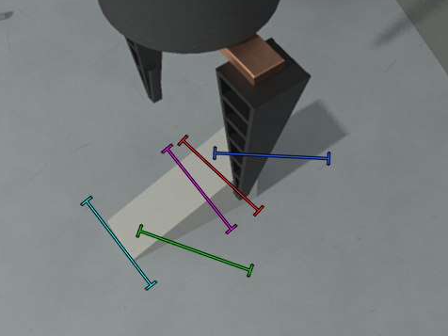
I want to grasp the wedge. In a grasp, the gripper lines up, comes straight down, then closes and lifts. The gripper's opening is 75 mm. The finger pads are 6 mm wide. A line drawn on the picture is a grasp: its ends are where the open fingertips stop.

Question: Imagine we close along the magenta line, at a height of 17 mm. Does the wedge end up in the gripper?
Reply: Yes.
